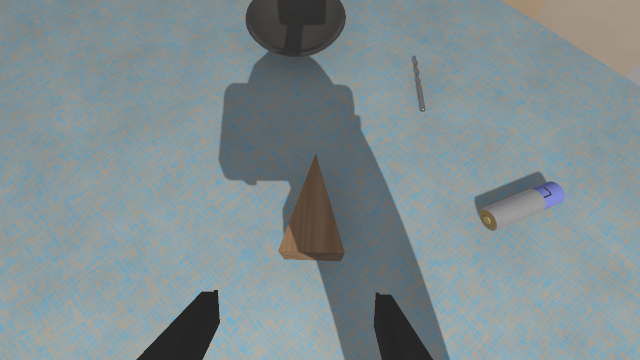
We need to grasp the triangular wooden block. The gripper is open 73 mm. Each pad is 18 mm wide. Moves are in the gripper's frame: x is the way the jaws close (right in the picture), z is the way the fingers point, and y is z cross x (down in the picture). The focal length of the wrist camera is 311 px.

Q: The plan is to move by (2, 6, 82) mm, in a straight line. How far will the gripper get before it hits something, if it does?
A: All the way

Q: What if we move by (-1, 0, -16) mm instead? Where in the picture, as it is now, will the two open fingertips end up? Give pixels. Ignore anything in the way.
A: (205, 330) and (379, 333)

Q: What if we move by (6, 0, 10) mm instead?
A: (237, 293) and (382, 296)
